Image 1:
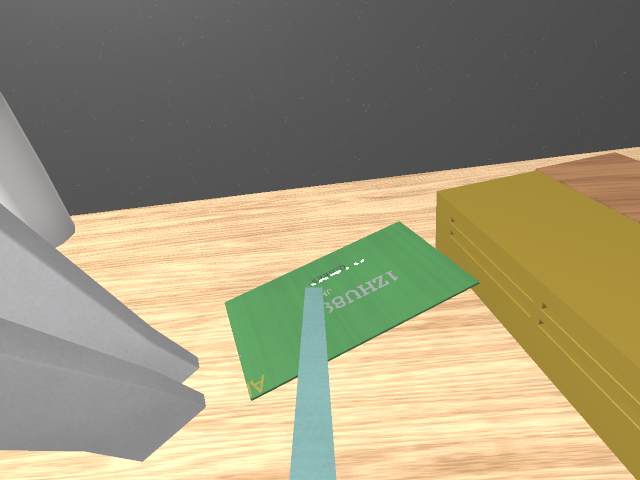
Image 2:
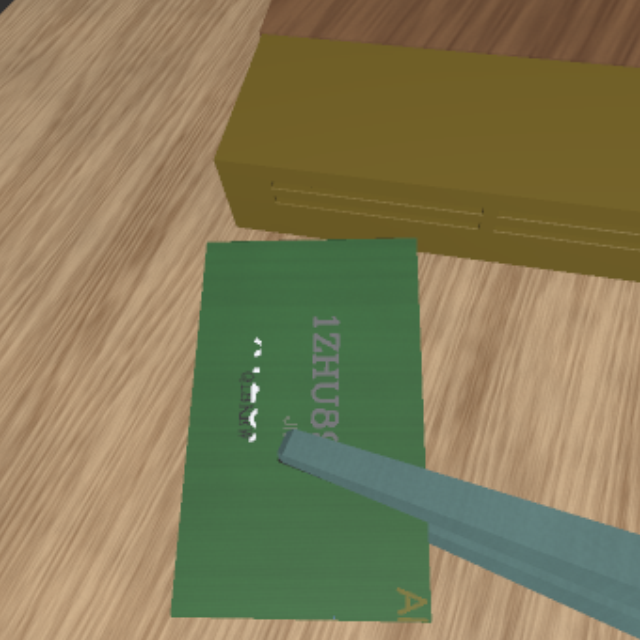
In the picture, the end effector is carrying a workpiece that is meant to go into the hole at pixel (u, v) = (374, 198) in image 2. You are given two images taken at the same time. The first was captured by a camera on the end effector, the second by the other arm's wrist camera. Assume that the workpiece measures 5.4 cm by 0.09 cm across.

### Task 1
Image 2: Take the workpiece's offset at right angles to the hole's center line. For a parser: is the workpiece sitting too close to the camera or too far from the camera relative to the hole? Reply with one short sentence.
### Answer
It is too far from the camera.
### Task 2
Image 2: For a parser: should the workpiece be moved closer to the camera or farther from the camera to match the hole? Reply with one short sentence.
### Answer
It should be moved closer to the camera.
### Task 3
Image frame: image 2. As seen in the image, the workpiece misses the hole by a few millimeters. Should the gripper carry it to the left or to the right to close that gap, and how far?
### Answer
To the right, 13.4 mm
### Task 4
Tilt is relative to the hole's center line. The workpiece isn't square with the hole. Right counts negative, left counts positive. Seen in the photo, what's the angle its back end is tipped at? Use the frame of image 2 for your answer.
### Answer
-11°
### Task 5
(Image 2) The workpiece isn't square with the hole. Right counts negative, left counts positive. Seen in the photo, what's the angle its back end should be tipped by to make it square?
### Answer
11°
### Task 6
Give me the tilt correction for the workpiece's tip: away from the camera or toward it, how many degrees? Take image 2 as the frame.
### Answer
Away from the camera, 7°
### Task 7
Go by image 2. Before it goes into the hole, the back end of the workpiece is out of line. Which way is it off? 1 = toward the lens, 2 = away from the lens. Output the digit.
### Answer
2
